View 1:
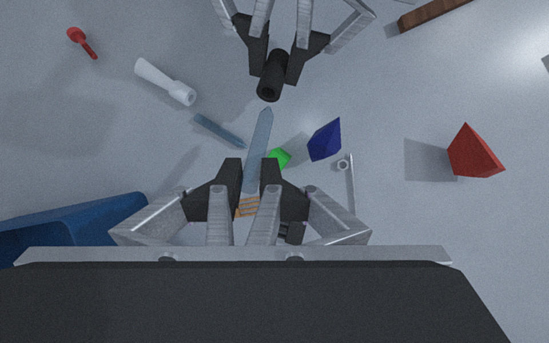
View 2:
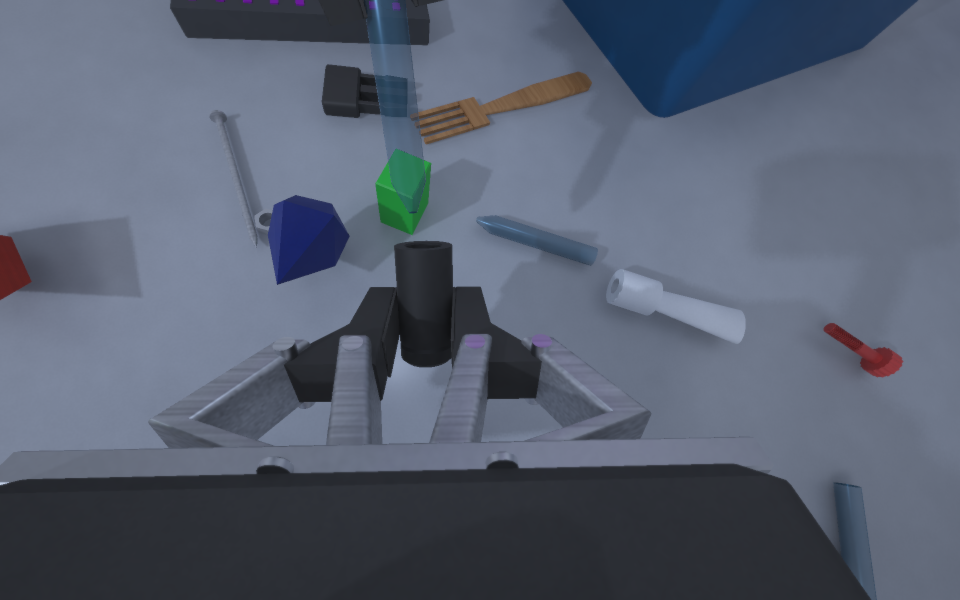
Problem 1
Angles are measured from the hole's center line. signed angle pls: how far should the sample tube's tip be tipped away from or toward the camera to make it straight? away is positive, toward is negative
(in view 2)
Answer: -9.0°

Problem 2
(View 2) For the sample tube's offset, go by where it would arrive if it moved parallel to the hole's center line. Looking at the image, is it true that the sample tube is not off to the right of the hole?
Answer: Yes

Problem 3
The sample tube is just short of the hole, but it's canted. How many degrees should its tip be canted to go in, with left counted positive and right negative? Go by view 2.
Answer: +4.7°

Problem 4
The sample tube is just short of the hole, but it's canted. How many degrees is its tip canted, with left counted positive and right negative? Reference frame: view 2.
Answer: -4.7°

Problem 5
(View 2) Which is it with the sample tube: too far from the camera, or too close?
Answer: Too far from the camera, 2.6 mm.

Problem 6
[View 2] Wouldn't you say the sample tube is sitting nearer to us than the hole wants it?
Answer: No

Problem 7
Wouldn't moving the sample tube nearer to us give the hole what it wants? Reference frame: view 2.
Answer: Yes
